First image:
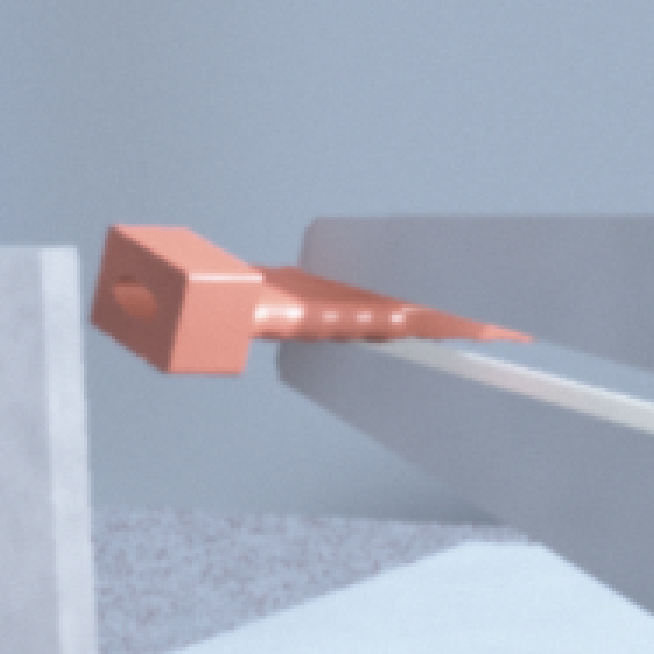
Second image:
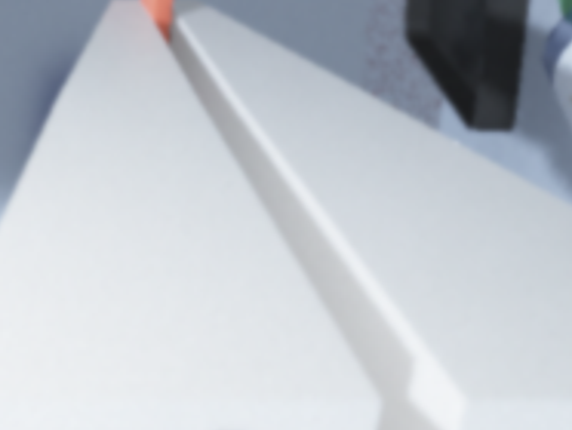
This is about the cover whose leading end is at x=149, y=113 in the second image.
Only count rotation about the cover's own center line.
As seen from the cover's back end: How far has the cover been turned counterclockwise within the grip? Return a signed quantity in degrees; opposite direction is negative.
6.0
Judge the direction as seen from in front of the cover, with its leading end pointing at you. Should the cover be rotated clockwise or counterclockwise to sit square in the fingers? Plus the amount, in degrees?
6.0° counterclockwise
